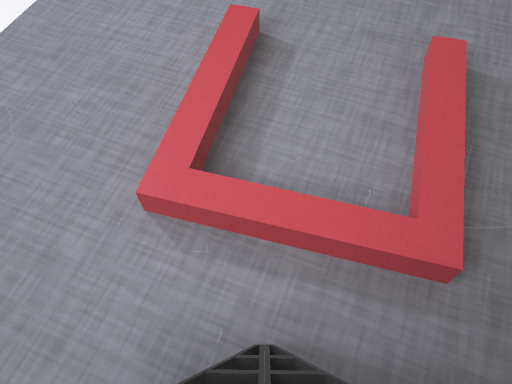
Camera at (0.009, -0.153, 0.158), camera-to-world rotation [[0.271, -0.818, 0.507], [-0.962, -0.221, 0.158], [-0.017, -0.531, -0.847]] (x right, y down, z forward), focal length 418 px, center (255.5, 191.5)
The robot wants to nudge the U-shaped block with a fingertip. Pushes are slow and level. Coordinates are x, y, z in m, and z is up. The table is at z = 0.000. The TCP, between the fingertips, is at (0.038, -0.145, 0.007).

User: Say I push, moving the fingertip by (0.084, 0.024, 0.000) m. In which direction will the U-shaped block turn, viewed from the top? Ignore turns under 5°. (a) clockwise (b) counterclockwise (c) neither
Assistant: a
